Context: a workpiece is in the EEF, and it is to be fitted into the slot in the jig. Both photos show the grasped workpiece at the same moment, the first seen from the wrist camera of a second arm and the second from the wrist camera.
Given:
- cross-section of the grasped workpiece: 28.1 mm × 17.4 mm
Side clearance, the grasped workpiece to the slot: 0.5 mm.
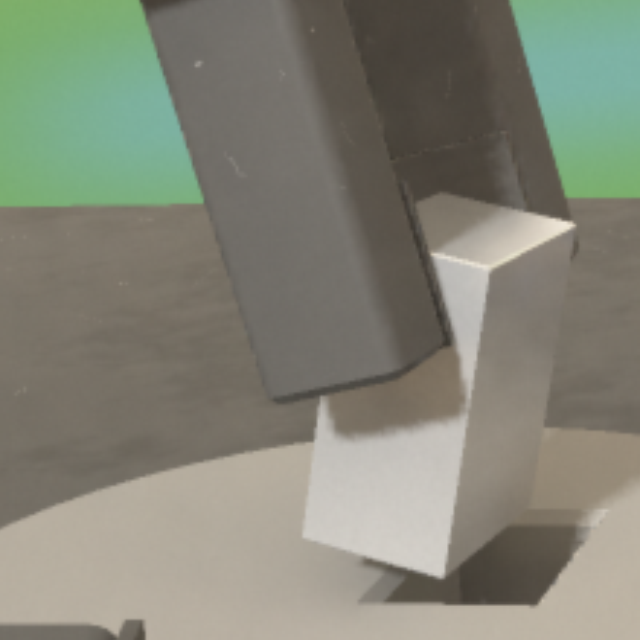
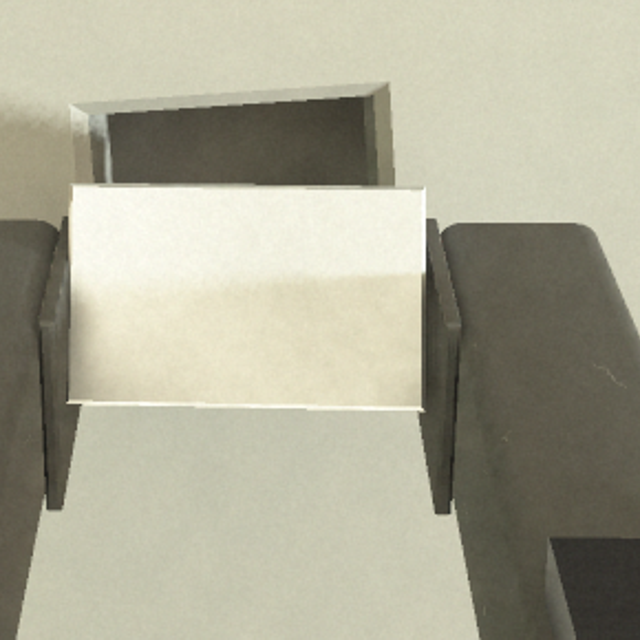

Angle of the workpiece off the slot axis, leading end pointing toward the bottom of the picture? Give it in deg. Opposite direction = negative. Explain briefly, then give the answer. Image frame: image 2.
Leading end at [262, 276]
30 mm back along its center line: [248, 291]
If it were straight, that would be at [265, 379]
The difference has a component of 83.8 px toward the top of the picture
At about 11.72 px/mm, that's 83.8 / 11.72 = 7.2 mm
Its rear end leans asin(7.2 / 30) = 14° that way, so its leading end points toward the bottom of the picture
So: 14
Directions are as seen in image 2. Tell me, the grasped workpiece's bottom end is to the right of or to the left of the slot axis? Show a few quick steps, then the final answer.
Leading end at [262, 276], slot at [236, 196]
Gap along the axis ≈ 4.5 mm
Pushed straight in, it lands at [262, 264]
Its miss has a component of 26.2 px to the right
Scale that way ≈ 9.8 px/mm
Offset = 26.2 / 9.8 = 2.7 mm
So: right
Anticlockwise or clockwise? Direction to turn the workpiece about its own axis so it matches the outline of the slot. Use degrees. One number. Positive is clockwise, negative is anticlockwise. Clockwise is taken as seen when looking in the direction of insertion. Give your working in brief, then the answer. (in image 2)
Across its leading end, its midline runs from [122, 274] to [404, 278]
Matched to the slot, that would run from [123, 285] to [404, 268]
So it's rolled about 4° clockwise
So: -4
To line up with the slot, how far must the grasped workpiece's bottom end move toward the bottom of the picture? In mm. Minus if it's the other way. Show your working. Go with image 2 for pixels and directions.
Leading end at [262, 276], slot at [236, 196]
Gap along the axis ≈ 4.5 mm
Pushed straight in, it lands at [262, 264]
Its miss has a component of 67.6 px toward the bottom of the picture
Scale that way ≈ 9.52 px/mm
Offset = 67.6 / 9.52 = 7.1 mm
So: -7.1
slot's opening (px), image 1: [488, 554]
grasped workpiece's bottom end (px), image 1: [420, 524]
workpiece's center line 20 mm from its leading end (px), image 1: [444, 362]
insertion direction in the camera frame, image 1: [0.09, 0.95, 0.28]
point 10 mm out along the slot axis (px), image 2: [235, 220]
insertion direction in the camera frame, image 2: [0.02, -0.17, 0.99]
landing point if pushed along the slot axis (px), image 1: [424, 559]
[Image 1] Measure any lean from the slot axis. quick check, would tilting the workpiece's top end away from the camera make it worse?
no
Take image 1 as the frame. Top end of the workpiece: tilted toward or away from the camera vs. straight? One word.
toward
